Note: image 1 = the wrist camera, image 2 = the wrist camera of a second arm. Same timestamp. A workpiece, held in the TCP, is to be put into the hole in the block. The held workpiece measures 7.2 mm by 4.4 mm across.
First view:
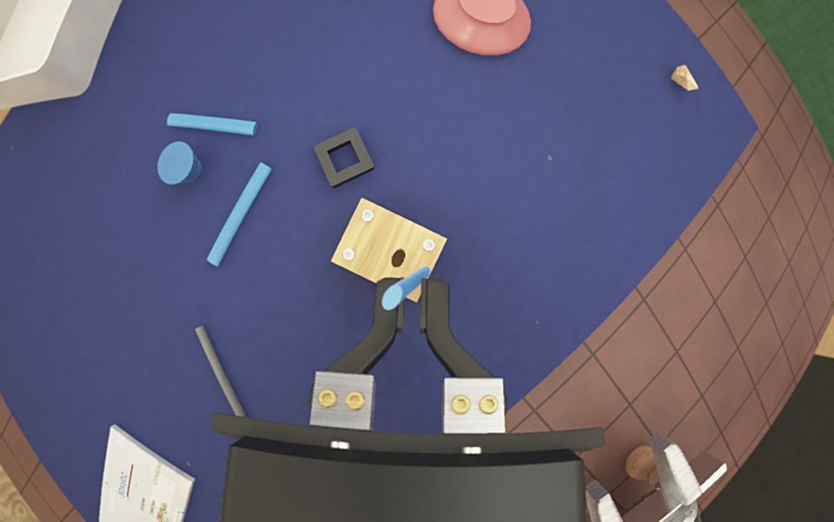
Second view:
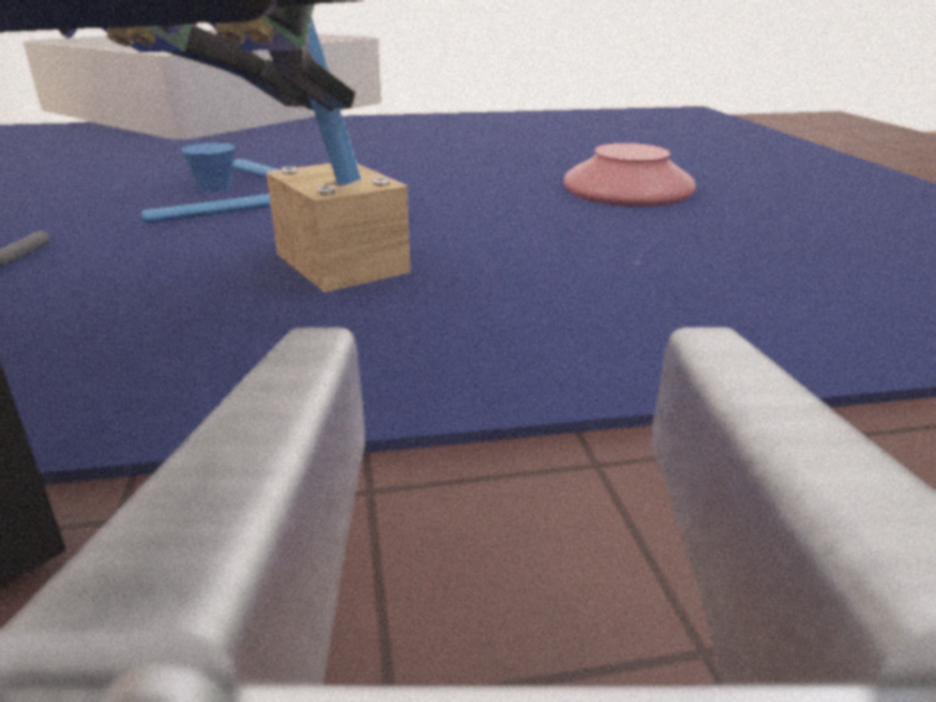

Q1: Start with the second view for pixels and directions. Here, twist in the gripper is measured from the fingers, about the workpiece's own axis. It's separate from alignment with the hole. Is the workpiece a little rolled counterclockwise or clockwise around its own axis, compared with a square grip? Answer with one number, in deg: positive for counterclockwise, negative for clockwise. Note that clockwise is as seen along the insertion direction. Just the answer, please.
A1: -29
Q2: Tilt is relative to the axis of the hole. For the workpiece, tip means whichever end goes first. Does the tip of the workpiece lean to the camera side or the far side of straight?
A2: It leans to the camera side, by 4°.
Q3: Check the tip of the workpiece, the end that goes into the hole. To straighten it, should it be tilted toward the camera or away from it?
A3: Away from it
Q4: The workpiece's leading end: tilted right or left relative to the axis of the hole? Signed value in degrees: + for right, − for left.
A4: 13
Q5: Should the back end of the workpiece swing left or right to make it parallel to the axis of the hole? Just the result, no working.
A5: right
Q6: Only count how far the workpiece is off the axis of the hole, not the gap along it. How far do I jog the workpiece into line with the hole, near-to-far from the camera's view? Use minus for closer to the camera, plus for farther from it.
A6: +11 mm
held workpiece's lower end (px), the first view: [423, 273]
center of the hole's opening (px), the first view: [398, 258]
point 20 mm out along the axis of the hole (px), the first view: [398, 257]
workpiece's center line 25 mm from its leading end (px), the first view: [412, 282]
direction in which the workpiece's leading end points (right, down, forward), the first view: [0.16, -0.08, 0.98]
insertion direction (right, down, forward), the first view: [-0.05, 0.01, 1.00]
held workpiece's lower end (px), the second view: [349, 182]
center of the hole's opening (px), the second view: [336, 183]
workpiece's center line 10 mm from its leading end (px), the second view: [338, 146]
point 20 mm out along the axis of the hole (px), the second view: [330, 112]
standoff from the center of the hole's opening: 3 mm
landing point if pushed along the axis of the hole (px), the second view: [350, 192]
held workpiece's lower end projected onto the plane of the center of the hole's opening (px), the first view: [423, 273]
